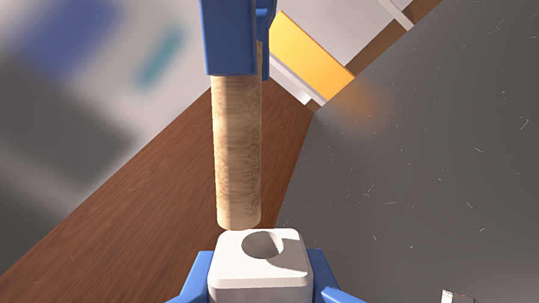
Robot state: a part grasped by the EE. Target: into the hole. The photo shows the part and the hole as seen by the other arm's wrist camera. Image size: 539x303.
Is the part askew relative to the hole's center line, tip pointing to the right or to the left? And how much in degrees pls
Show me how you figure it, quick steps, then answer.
Tip at (239, 218)
50 mm back along its center line: (237, 105)
If it were straight, that would be at (235, 105)
The difference has a component of 2.1 px to the right
At about 2.53 px/mm, that's 2.1 / 2.53 = 0.8 mm
Its tail end leans asin(0.8 / 50) = 1° that way, so its tip points to the left
So: 1° left
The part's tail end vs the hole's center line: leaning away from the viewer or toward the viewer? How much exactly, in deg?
0°
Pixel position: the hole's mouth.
(262, 243)
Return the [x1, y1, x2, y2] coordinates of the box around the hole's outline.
[241, 230, 283, 259]
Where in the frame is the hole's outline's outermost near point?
(264, 259)
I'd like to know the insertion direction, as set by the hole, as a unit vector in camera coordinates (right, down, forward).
[0.01, 0.97, 0.24]
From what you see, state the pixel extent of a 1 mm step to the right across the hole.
2.1
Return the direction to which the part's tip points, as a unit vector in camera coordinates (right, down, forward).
[-0.01, 0.97, 0.25]
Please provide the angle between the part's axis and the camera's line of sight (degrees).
58
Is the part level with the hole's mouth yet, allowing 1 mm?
No
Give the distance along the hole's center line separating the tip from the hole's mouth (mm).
14.0
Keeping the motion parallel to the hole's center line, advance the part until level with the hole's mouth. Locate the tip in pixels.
(240, 244)
